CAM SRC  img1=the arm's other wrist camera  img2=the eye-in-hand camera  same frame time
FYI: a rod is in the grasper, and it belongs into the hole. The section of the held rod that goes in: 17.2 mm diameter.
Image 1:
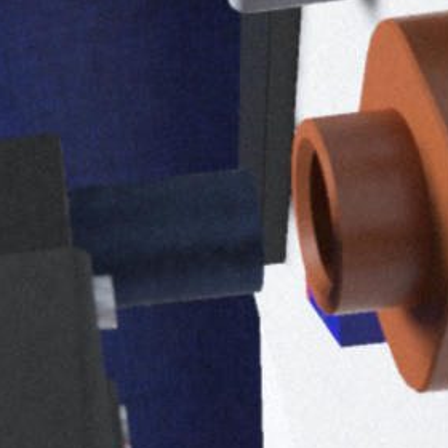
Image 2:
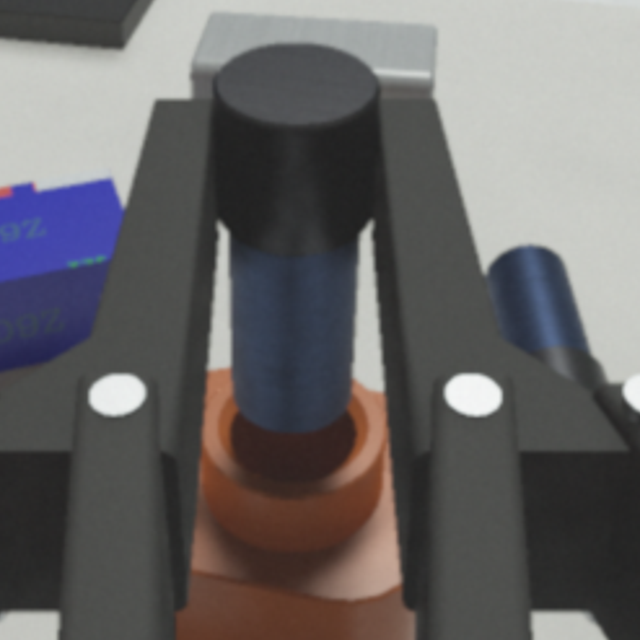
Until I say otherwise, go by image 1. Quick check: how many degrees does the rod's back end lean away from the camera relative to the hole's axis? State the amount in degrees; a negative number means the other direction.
0
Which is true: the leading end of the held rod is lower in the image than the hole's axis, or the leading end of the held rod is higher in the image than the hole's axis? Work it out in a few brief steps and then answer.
Tip at [252, 230], hole at [313, 217]
Gap along the axis ≈ 8.6 mm
Pushed straight in, it lands at [315, 222]
Its miss has a component of 5.9 px down in the image
Scale that way ≈ 7.3 px/mm
Offset = 5.9 / 7.3 = 0.8 mm
Final answer: Lower
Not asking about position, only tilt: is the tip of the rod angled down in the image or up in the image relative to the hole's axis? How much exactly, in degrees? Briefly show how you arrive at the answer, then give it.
Tip at [252, 230]
20 mm back along its center line: [106, 246]
If it were straight, that would be at [106, 247]
The difference has a component of 1.0 px up in the image
At about 7.21 px/mm, that's 1.0 / 7.21 = 0.1 mm
Its back end leans asin(0.1 / 20) = 0° that way
Final answer: 0°
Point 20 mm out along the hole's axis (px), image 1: [167, 234]
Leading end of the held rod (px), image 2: [292, 387]
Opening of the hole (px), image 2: [293, 424]
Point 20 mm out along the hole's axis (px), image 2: [293, 321]
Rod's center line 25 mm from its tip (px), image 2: [294, 249]
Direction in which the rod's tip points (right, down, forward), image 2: [-0.01, 0.83, 0.56]
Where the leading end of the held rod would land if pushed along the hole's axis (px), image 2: [292, 430]
